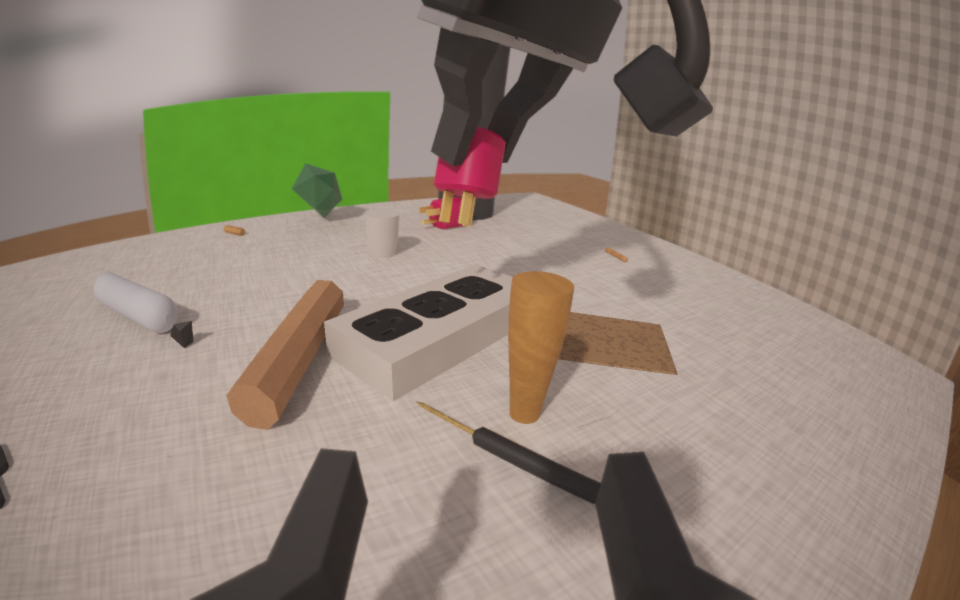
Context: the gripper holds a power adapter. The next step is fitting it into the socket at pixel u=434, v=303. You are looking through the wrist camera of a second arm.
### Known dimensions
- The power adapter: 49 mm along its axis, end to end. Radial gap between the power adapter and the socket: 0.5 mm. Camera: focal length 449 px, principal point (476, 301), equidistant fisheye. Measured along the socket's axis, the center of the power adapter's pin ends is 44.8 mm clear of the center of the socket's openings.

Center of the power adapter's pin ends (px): (459, 224)
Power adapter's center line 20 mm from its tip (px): (465, 187)
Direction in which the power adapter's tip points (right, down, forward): [-0.16, 0.98, 0.10]
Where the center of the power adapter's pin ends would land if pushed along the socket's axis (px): (455, 303)
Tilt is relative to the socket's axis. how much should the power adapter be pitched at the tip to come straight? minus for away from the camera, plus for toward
-19°
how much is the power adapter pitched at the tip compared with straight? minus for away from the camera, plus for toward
+19°
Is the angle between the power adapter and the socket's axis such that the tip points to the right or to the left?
Left
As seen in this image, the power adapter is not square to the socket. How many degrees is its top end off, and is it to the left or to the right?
7 degrees, to the right
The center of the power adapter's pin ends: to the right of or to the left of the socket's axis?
Right
